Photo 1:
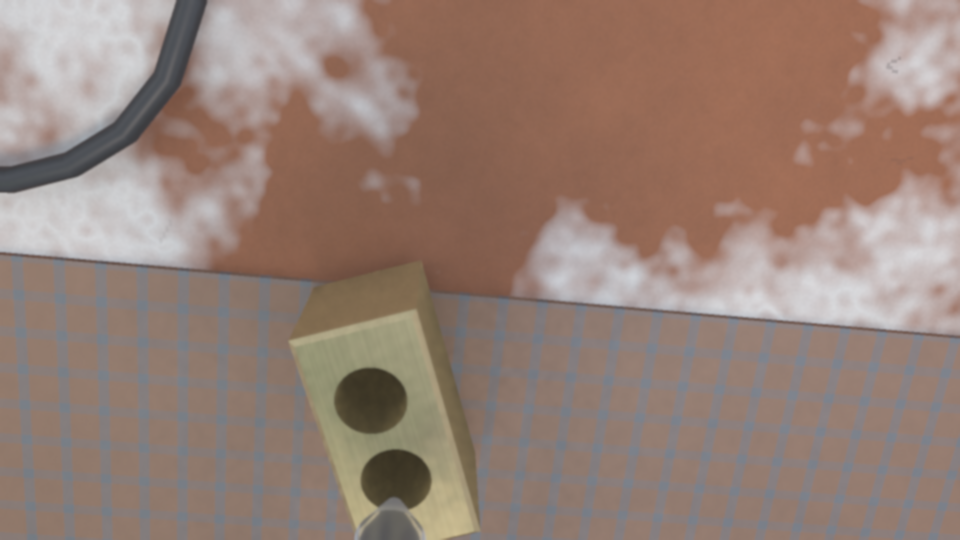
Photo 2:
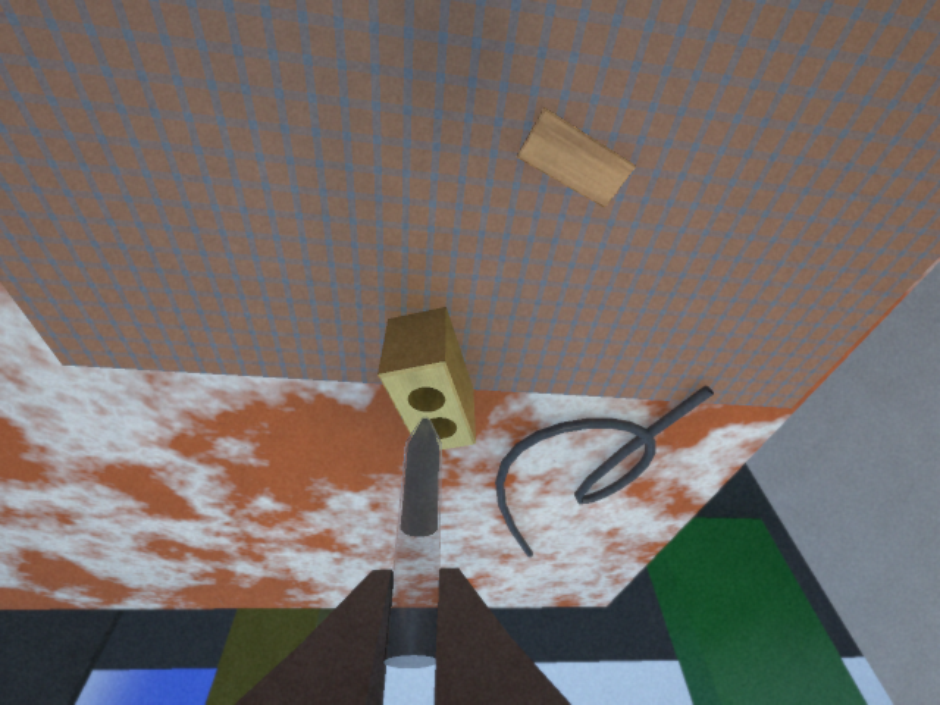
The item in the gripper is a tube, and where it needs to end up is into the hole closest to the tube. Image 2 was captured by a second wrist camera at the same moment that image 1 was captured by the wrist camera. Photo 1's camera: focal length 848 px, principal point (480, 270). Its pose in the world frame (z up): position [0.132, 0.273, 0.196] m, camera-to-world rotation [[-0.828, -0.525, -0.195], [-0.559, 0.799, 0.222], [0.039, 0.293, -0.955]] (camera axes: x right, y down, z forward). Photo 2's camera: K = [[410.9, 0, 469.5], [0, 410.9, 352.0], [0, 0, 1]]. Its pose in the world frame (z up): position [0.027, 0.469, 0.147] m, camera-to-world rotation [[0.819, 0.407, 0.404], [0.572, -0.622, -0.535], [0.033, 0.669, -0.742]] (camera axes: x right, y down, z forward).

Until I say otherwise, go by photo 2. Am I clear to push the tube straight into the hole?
Yes. It's lined up and straight, so guide it straight in.
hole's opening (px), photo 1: (396, 480)
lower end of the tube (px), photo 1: (394, 504)
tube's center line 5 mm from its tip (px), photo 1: (392, 519)
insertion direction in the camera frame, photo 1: [-0.04, -0.29, 0.96]
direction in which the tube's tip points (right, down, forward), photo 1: [-0.04, -0.29, 0.95]
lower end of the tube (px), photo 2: (425, 419)
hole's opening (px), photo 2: (426, 399)
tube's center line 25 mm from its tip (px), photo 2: (421, 476)
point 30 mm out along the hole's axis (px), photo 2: (422, 464)
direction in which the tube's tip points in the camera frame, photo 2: [-0.04, -0.67, 0.74]
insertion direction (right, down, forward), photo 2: [-0.03, -0.67, 0.74]
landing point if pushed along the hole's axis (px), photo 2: (426, 400)
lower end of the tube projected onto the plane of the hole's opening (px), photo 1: (396, 479)
